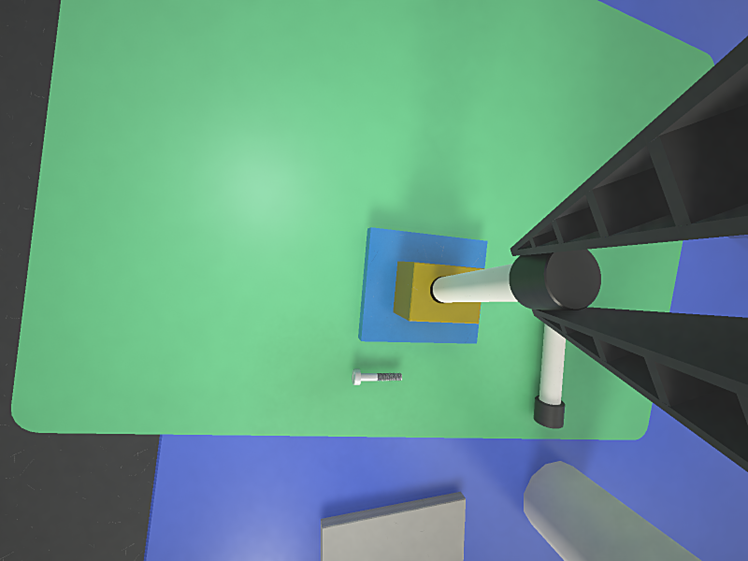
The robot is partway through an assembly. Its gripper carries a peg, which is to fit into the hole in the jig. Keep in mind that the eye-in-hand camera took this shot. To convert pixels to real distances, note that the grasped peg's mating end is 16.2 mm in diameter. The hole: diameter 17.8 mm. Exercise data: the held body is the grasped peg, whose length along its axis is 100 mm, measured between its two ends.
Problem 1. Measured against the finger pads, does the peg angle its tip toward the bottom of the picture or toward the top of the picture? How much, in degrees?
0°

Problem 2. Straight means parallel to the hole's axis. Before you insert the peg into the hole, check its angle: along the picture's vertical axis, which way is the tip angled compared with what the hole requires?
Down

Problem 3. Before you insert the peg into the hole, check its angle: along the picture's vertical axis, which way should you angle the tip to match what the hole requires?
Up

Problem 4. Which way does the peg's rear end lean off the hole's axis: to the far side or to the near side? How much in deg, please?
4° to the near side

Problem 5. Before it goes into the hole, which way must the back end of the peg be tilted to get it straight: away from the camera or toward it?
The back end must be tilted 4° away from the camera.

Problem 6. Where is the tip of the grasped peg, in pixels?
(444, 289)

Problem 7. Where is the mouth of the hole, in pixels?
(442, 289)

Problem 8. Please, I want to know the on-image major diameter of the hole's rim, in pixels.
28

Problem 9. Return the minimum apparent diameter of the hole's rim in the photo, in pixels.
25

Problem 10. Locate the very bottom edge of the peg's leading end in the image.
(442, 302)

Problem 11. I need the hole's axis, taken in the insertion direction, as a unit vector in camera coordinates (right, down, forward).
[-0.25, -0.07, 0.96]

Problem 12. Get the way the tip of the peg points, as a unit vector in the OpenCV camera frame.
[-0.21, 0.08, 0.97]

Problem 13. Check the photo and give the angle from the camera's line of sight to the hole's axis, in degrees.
28

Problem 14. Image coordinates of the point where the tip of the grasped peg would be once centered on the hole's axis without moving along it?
(443, 290)

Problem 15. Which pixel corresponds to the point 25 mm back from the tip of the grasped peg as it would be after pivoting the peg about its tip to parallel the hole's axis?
(465, 294)

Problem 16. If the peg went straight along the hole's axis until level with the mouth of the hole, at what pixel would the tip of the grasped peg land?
(443, 289)
